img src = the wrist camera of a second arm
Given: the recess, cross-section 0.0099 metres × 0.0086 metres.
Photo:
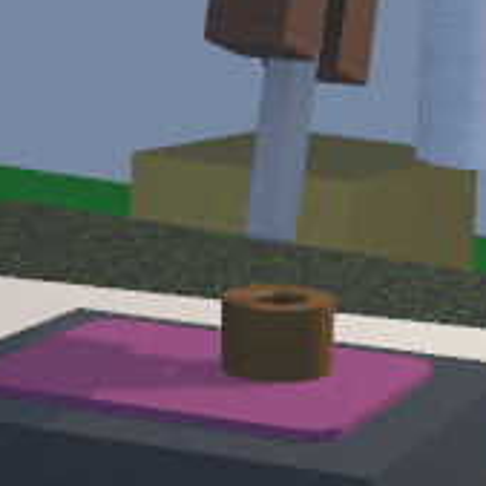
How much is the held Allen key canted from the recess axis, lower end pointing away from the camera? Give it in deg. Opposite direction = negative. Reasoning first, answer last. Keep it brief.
If it were straight, the held Allen key would be seen about 79° from end-on
It's seen about 93° from end-on
Its back end leans 93 - 79 = 14° further from the camera, so its lower end points nearer to the camera
Final answer: -14
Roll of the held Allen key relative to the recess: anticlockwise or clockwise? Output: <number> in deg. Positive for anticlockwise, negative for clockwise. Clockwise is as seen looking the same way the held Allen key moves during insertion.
-2
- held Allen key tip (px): (268, 240)
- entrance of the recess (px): (278, 297)
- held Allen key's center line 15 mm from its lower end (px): (280, 153)
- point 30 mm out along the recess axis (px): (282, 123)
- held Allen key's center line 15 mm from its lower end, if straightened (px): (270, 152)
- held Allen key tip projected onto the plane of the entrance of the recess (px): (267, 301)
